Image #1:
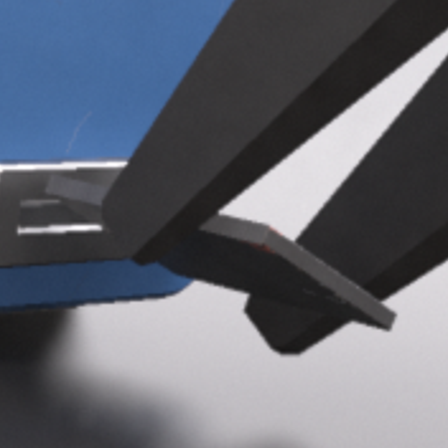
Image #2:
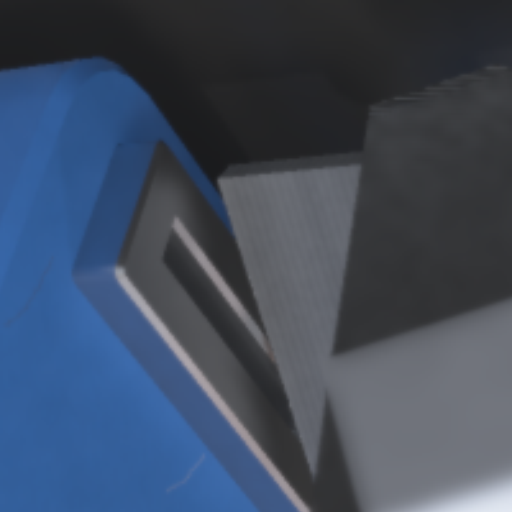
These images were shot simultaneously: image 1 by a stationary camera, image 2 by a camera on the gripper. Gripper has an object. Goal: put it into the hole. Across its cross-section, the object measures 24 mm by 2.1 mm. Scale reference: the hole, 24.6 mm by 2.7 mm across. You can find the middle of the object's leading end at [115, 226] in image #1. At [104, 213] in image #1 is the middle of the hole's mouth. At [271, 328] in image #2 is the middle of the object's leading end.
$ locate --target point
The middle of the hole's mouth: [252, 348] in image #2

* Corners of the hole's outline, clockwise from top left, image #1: [23, 204], [183, 197], [181, 220], [21, 229]
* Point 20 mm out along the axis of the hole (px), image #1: [234, 244]
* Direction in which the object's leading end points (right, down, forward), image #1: [-0.66, -0.21, 0.73]
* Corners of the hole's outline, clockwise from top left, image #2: [177, 224], [328, 429], [320, 462], [166, 258]
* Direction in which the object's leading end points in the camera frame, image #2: [-0.84, 0.15, 0.52]
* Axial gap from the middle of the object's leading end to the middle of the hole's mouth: 0.14 cm
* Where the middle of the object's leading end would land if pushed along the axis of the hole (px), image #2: [253, 329]
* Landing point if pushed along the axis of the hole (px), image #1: [106, 224]
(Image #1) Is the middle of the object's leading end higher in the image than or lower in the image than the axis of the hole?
Lower
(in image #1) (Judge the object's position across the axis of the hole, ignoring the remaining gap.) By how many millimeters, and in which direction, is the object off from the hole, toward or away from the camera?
0.7 mm away from the camera
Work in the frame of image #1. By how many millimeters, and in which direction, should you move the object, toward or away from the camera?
0.7 mm toward the camera
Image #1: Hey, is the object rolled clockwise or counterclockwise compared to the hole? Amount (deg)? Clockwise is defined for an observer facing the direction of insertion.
26° clockwise
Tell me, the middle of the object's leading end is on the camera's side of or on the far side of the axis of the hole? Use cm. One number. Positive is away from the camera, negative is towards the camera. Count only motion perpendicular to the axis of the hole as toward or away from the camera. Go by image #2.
0.04
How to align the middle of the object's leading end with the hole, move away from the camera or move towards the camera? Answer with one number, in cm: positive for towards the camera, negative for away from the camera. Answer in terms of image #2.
0.04
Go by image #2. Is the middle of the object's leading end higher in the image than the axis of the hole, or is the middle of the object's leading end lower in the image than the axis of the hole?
Higher
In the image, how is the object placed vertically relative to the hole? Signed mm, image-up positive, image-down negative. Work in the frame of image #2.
+1.3 mm
